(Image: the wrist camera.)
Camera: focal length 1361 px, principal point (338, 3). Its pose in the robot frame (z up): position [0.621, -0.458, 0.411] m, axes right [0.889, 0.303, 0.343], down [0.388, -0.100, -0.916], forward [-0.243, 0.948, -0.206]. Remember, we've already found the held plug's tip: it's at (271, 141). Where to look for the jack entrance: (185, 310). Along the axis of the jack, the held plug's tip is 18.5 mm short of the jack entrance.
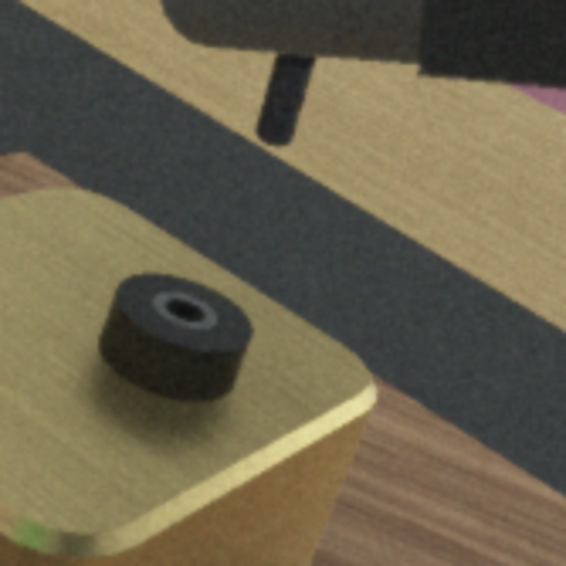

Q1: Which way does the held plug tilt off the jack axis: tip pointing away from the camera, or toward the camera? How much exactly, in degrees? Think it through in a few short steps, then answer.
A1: If it were straight, the held plug would be seen about 72° from end-on
It's seen about 71° from end-on
Its tail end leans 72 - 71 = 1° toward the camera, so its tip points away from the camera
So: 1° away
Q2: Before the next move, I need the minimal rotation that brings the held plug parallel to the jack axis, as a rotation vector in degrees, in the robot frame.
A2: [-2, 4, 0]
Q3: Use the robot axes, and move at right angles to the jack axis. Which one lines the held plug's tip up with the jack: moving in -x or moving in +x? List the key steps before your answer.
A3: Move right ≈ -2.0 mm, along [0.96, 0.27, 0.00]
Move away from the camera ≈ 0.5 mm, along [-0.27, 0.96, 0.00]
x: -2.0 × 0.96 + 0.5 × -0.27 = -2.1 mm
So: -x
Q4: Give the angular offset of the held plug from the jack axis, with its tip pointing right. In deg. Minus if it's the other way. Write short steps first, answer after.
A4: Tip at (271, 141)
10 mm back along its center line: (301, 37)
If it were straight, that would be at (309, 39)
The difference has a component of 8.4 px left
At about 11.4 px/mm, that's 8.4 / 11.4 = 0.7 mm
Its tail end leans asin(0.7 / 10) = 4° that way, so its tip points right
So: 4
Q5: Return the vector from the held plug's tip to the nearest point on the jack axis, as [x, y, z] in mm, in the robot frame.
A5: [-2.1, 0.0, 0.0]
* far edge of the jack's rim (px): (188, 301)
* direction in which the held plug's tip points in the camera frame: [-0.27, 0.94, 0.22]
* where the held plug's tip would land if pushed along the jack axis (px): (205, 320)
